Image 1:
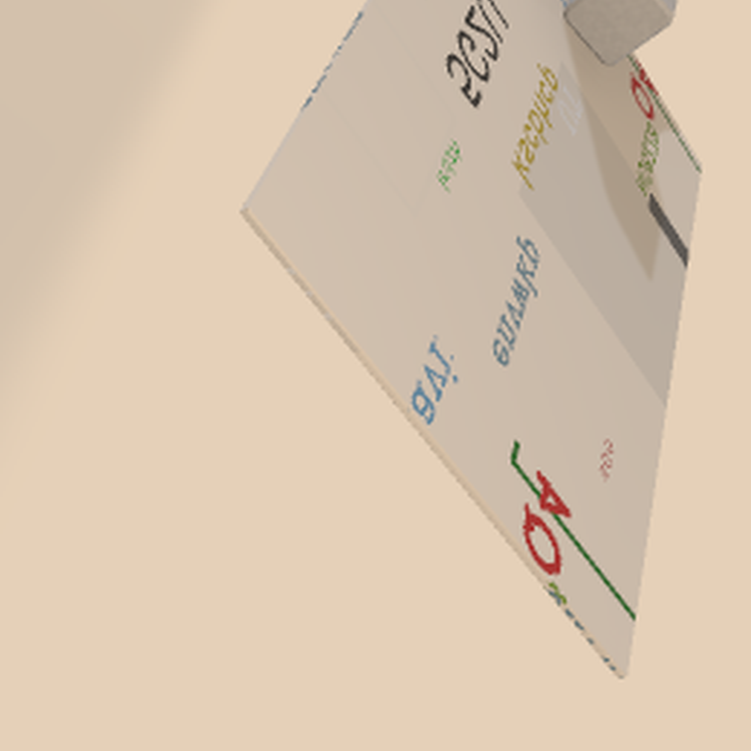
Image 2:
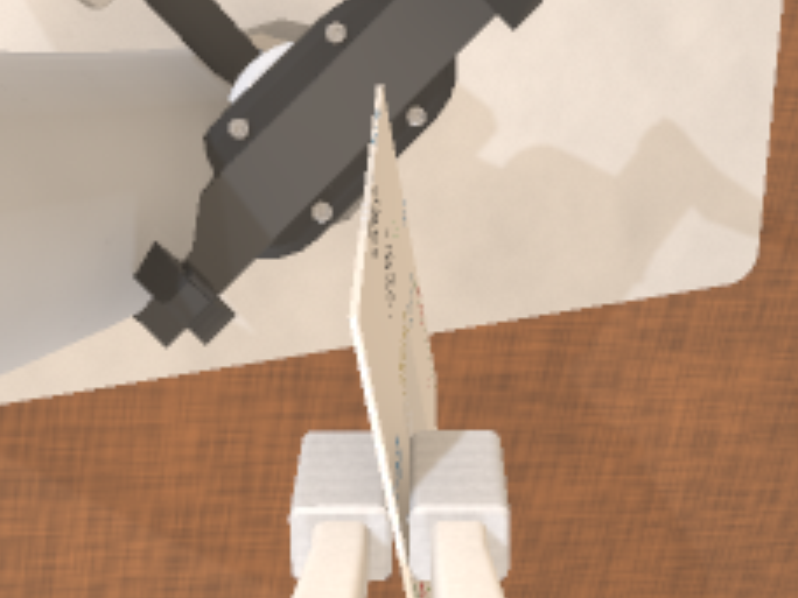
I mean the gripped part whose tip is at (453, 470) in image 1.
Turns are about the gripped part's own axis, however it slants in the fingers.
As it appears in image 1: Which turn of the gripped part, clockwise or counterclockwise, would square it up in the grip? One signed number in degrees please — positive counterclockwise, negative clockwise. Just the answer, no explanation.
+9.3
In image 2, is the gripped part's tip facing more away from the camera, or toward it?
away
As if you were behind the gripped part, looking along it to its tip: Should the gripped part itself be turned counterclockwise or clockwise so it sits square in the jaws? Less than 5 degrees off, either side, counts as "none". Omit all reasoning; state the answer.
clockwise
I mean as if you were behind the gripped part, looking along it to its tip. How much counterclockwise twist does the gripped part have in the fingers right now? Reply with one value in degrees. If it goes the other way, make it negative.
+9.3
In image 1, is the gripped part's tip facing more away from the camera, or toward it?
toward
